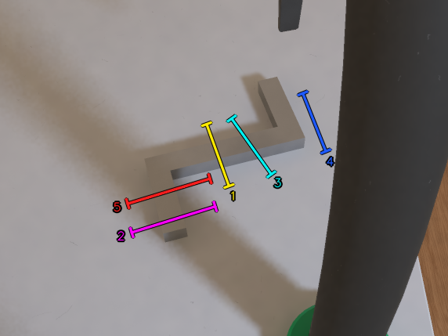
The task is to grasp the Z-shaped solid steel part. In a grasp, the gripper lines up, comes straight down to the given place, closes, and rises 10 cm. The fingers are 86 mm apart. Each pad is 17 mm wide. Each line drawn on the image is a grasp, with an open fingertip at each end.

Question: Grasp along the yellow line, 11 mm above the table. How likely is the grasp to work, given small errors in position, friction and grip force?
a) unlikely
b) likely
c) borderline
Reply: b
